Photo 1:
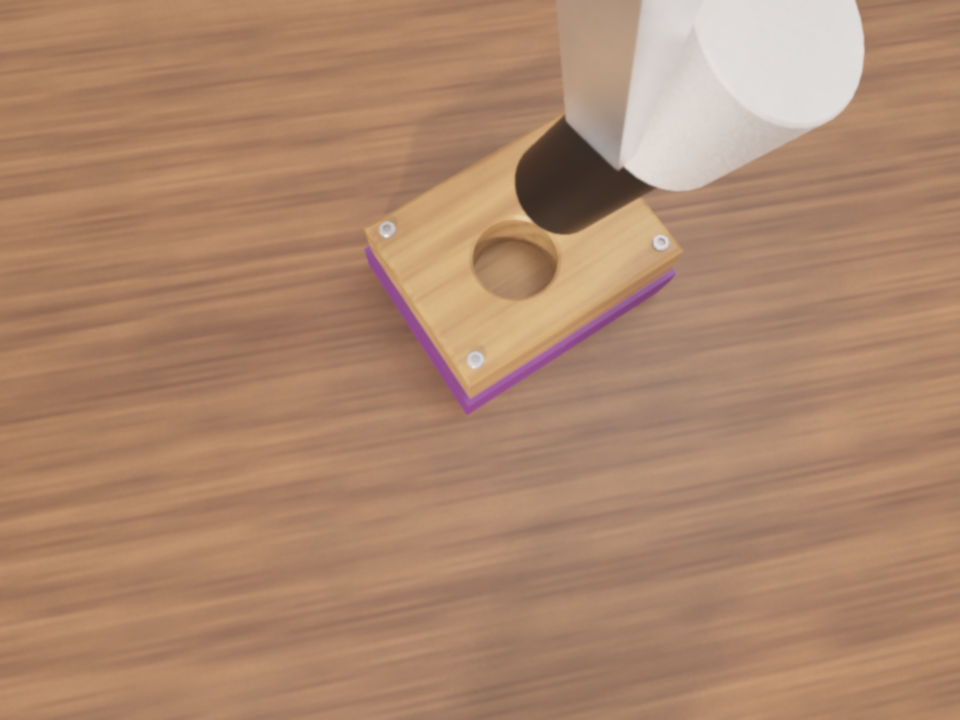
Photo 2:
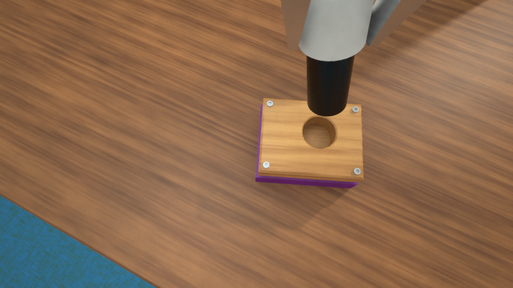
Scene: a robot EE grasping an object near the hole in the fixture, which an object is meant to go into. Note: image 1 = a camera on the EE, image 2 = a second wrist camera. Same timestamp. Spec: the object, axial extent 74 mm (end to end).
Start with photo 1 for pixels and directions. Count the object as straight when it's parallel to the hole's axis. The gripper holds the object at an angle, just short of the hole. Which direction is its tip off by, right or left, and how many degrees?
Left, 21 degrees

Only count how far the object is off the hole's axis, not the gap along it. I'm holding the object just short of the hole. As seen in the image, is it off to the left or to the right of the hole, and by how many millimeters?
To the right, 7 mm

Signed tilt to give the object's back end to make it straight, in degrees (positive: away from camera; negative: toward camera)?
+5°

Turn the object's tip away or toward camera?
toward

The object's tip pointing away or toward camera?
away
